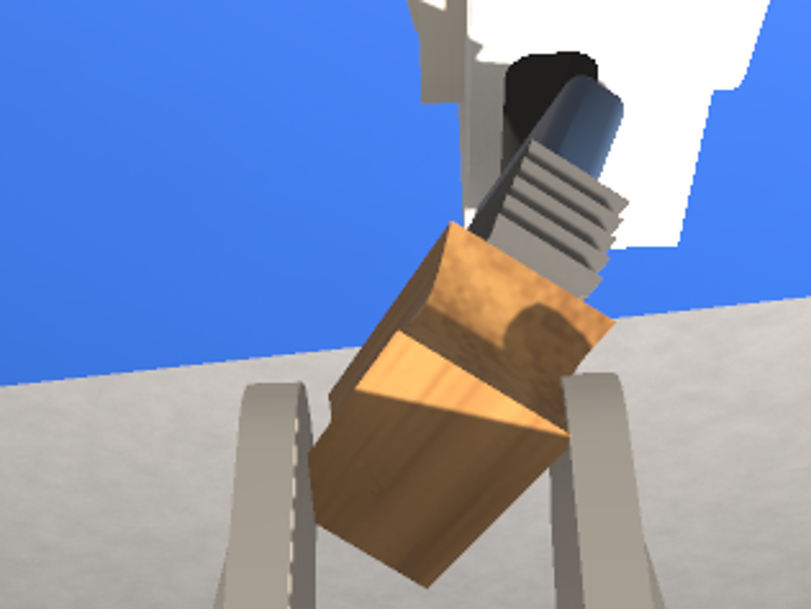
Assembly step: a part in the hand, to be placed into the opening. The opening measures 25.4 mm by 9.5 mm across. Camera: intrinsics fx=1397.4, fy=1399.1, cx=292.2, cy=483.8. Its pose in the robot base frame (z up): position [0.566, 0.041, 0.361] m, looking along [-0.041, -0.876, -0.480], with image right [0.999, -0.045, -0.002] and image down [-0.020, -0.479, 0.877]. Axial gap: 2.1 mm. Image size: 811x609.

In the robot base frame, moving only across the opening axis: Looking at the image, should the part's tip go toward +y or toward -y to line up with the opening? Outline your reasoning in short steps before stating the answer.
Move to the right ≈ -0.2 mm, along [0.99, 0.17, 0.02]
Move further from the camera ≈ -0.7 mm, along [0.17, -0.99, 0.00]
y: -0.2 × 0.17 + -0.7 × -0.99 = 0.7 mm
=> +y
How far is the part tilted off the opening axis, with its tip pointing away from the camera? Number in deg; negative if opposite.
17
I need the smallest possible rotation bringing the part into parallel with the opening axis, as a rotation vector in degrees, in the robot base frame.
[13, 19, 0]
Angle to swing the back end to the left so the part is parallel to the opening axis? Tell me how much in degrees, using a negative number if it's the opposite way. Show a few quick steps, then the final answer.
Tip at (549, 158)
30 mm back along its center line: (473, 333)
If it were straight, that would be at (568, 392)
The difference has a component of 88.1 px to the left
At about 10.48 px/mm, that's 88.1 / 10.48 = 8.4 mm
Its back end leans asin(8.4 / 30) = 16° that way, so its tip points to the right
=> -16
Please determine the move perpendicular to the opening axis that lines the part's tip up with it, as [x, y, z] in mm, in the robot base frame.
[-0.3, 0.6, 0.0]
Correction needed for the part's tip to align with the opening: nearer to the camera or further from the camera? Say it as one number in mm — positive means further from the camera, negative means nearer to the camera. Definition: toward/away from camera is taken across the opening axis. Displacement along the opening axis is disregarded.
-0.7
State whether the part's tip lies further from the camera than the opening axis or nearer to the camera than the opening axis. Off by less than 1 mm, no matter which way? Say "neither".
neither
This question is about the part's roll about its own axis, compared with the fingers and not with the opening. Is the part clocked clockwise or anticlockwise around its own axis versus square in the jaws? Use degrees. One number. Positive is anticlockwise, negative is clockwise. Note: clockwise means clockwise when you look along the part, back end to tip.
-29
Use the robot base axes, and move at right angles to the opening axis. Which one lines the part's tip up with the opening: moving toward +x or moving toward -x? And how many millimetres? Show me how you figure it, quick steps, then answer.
Move to the right ≈ -0.2 mm, along [0.99, 0.17, 0.02]
Move further from the camera ≈ -0.7 mm, along [0.17, -0.99, 0.00]
x: -0.2 × 0.99 + -0.7 × 0.17 = -0.3 mm
=> -x, 0.3 mm
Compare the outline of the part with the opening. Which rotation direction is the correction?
Counterclockwise
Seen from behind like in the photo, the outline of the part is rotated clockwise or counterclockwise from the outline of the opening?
clockwise
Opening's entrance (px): (546, 139)
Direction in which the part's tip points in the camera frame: [0.36, -0.70, 0.62]
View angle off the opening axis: 48 degrees
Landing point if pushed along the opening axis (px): (548, 143)
